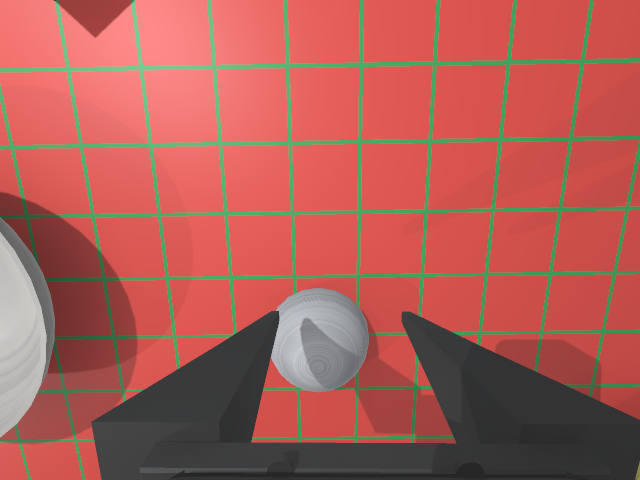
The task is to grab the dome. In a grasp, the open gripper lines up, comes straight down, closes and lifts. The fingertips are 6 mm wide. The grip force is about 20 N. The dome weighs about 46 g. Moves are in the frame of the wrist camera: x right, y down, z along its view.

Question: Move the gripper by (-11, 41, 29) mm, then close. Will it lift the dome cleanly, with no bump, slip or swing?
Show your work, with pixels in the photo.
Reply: Open fingertips: (268, 370) and (368, 371)
Their height above the table: 22 mm
Way in: clear.
The fingers overlap it by 11 mm from their tips.
They meet a corner or a slope.
That's too steep for friction to hold.
Answer: No

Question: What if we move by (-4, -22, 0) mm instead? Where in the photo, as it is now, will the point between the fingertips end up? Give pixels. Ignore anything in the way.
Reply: (331, 270)

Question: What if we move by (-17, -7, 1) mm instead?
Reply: (306, 301)

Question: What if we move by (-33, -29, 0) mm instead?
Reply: (272, 256)
